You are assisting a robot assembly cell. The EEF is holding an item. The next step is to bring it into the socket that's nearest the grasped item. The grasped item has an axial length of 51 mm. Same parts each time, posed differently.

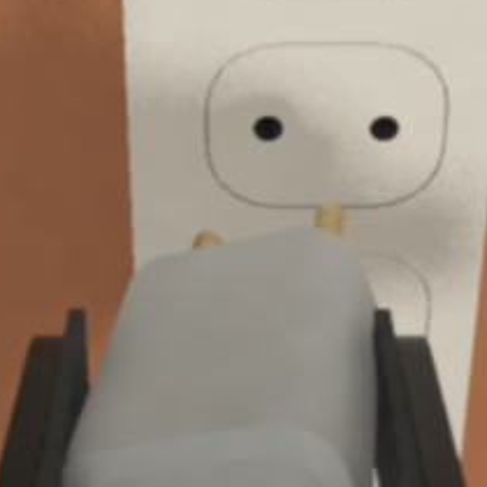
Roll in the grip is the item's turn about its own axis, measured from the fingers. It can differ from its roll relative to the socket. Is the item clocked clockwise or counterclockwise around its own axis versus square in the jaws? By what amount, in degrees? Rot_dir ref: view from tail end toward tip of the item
Counterclockwise, 21°
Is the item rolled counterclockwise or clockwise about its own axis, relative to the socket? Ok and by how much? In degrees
Counterclockwise, 21°
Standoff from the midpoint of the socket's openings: 21.9 mm

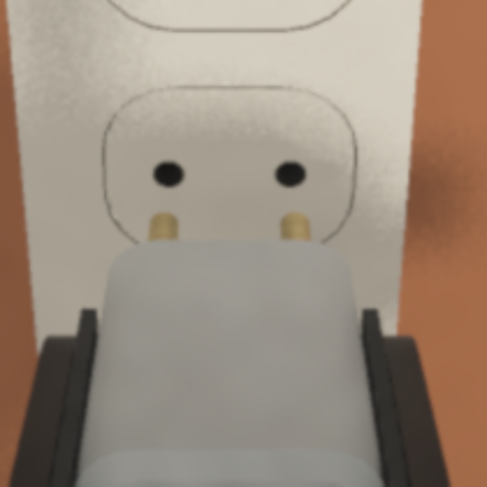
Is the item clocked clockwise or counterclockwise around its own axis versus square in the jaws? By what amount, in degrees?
0°
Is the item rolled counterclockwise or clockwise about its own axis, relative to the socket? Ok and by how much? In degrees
0°
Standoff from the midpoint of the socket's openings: 11.7 mm

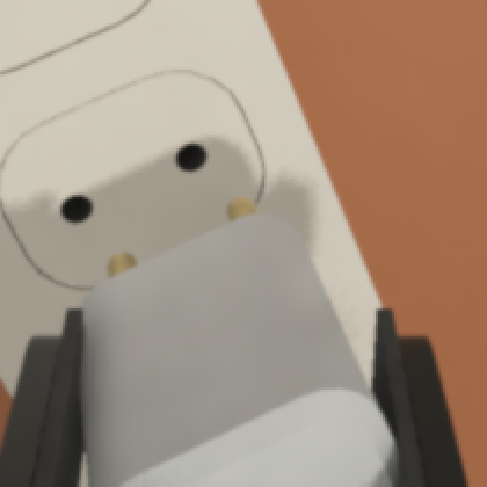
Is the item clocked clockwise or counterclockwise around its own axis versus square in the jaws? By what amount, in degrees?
Counterclockwise, 22°
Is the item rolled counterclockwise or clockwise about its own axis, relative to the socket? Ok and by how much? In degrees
Counterclockwise, 1°
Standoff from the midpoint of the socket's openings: 9.9 mm

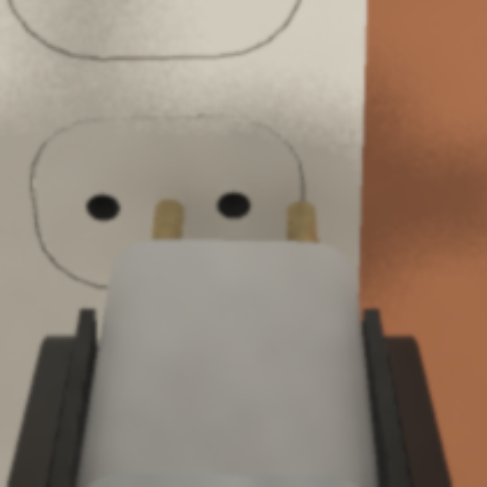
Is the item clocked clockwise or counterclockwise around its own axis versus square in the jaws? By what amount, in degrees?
0°
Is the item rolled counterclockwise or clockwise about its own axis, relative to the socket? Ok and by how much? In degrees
Clockwise, 2°
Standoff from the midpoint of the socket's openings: 0.4 mm

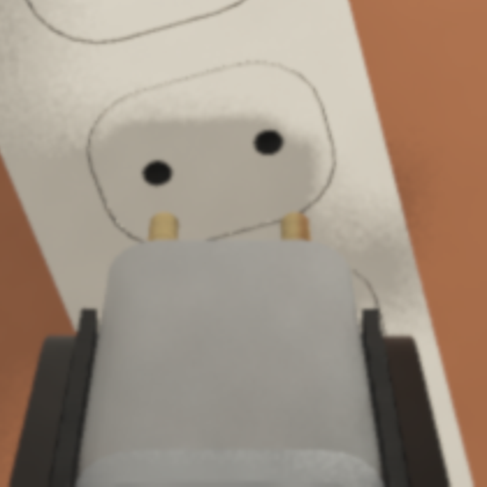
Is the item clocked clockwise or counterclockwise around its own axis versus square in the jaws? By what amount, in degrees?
0°
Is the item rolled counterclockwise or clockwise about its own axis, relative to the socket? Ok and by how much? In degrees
Clockwise, 15°
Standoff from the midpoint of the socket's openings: 20.6 mm

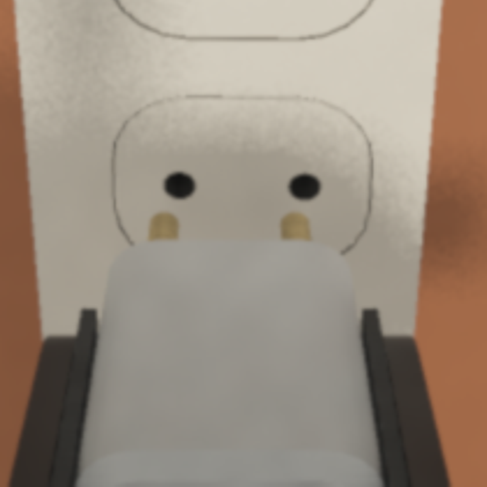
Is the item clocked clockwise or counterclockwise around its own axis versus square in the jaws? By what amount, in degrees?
0°
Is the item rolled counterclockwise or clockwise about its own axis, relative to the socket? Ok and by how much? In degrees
0°
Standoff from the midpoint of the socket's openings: 7.4 mm
